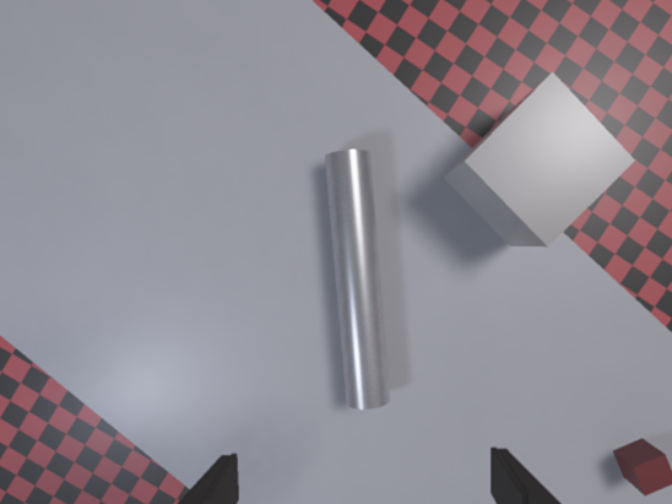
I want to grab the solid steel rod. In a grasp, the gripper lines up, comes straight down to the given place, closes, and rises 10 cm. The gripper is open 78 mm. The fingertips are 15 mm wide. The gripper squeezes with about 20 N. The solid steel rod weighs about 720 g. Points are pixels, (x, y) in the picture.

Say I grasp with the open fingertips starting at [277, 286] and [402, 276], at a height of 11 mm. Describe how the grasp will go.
It's held firmly, and lifts cleanly.
